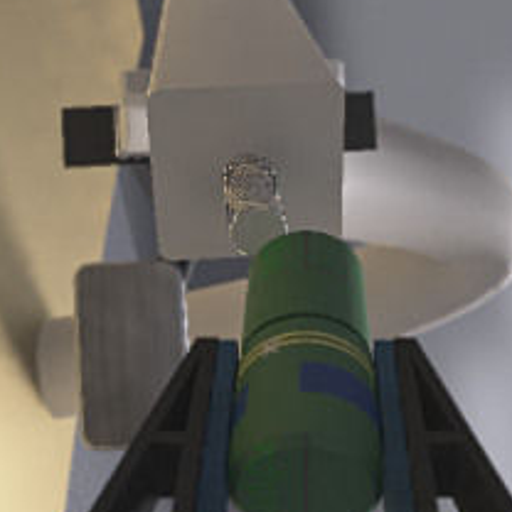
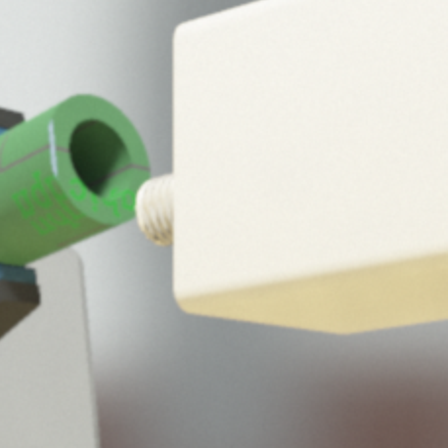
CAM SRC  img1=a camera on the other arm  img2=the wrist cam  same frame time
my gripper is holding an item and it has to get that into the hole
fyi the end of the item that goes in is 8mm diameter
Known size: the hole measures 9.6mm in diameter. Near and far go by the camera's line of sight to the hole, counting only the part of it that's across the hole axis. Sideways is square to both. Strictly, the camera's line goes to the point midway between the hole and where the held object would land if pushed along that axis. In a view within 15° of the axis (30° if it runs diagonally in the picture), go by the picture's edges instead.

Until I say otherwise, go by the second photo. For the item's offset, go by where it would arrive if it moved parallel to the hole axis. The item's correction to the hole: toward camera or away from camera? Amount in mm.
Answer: Toward camera, 2.2 mm.
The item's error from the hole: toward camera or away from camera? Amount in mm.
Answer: Away from camera, 2.2 mm.
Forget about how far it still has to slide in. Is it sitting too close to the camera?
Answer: No
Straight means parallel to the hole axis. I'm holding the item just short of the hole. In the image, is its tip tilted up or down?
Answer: Up
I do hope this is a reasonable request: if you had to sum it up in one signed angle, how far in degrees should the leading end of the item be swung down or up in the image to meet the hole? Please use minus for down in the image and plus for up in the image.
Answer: -7.5°
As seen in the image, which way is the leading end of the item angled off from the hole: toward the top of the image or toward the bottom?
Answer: top
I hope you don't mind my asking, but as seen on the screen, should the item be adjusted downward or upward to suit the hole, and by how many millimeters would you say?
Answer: Upward, 8.3 mm
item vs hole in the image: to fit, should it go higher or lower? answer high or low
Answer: high
